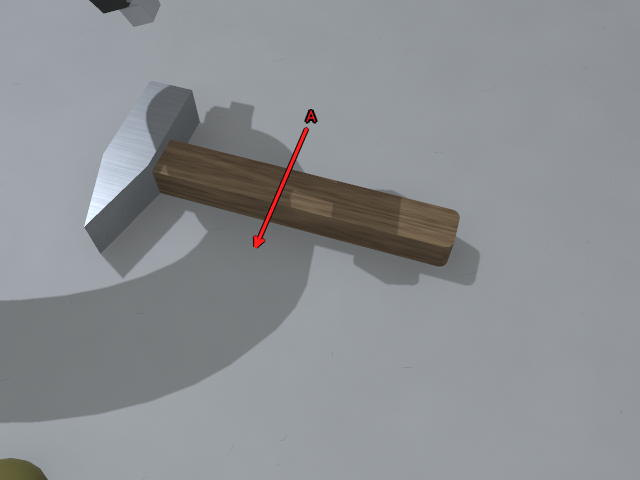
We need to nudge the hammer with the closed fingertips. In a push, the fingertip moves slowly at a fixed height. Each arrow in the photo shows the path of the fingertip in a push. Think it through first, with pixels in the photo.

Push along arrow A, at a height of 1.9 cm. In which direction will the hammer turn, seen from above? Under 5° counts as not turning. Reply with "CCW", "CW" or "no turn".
Center of mass: [159, 156]
Path: [306, 129] to [256, 246]
Looking along the push, its line passes 8.8 cm left of the center of mass.
Pushing on the left turns it clockwise.
Answer: CW
